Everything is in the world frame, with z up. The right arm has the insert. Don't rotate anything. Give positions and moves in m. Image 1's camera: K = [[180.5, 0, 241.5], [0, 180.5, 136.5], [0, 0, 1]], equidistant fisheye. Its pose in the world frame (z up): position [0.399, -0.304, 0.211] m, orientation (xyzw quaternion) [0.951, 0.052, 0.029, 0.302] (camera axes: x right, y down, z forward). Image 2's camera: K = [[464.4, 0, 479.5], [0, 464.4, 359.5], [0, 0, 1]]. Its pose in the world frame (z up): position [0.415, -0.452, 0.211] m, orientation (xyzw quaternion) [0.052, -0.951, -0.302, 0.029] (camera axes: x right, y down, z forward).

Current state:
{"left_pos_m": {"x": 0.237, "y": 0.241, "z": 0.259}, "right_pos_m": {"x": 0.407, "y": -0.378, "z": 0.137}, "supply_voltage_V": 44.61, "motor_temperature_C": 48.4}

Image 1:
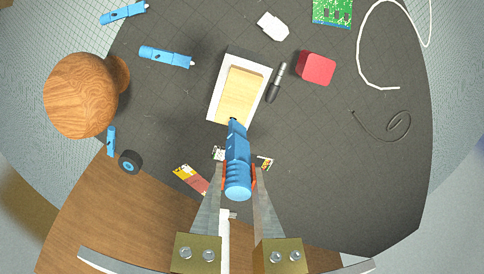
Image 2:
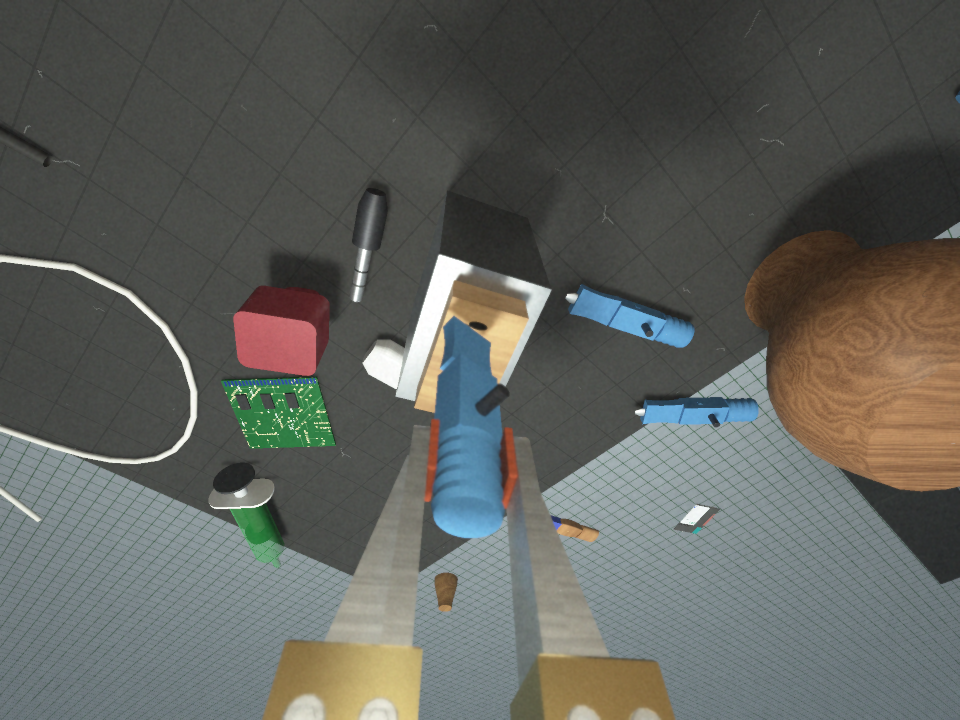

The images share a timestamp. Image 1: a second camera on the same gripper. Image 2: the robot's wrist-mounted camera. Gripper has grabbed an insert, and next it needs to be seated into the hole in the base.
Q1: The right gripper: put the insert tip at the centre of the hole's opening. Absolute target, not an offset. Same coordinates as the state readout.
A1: {"x": 0.403, "y": -0.377, "z": 0.135}
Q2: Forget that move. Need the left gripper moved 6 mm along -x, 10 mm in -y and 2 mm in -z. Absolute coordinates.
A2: {"x": 0.231, "y": 0.231, "z": 0.257}
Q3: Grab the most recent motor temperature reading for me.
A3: 48.4 C
